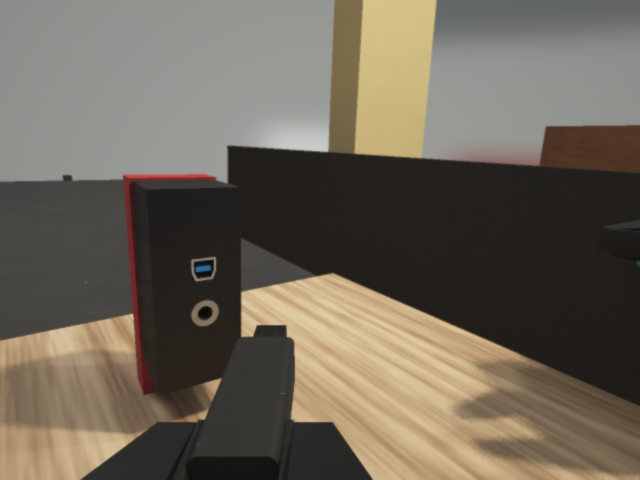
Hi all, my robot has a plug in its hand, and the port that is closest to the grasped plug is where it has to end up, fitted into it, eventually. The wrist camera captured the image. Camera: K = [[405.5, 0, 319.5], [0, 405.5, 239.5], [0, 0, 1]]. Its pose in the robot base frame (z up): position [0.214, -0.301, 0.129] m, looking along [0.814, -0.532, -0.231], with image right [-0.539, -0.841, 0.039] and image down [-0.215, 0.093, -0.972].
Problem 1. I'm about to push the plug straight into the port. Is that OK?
Not yet. Swing the plug's rear end 33° right, pivoting on its tip. Roll it 2° clockwise, as seen from its rear end. Move the plug 4 mm right and 3 mm down in the image. Then push it straight in.

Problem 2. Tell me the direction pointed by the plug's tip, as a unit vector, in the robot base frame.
[0.84, -0.54, 0.01]

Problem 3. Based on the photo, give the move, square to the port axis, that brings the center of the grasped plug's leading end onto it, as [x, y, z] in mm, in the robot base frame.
[0.0, -4.3, -2.8]

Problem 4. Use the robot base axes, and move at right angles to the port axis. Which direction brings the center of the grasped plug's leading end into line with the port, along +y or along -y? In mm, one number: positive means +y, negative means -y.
-4

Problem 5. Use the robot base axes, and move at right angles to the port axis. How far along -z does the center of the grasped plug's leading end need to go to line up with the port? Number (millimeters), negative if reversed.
3

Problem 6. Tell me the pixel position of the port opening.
(203, 269)

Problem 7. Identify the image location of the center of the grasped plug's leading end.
(272, 336)

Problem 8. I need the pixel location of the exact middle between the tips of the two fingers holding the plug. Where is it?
(247, 446)

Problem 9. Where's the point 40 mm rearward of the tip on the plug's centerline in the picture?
(246, 444)

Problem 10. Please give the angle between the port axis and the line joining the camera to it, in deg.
24°

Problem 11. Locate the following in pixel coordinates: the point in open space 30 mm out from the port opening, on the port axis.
(228, 291)

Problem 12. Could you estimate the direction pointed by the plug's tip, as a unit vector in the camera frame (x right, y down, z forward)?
[0.00, -0.24, 0.97]

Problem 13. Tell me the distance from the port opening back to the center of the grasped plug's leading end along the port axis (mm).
75 mm

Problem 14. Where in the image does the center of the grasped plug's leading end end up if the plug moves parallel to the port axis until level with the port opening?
(193, 264)

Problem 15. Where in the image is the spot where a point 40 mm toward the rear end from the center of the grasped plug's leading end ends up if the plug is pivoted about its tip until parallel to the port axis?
(365, 422)

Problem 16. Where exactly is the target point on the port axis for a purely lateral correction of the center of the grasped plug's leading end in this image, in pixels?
(286, 342)

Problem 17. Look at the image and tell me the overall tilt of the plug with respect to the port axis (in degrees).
33°
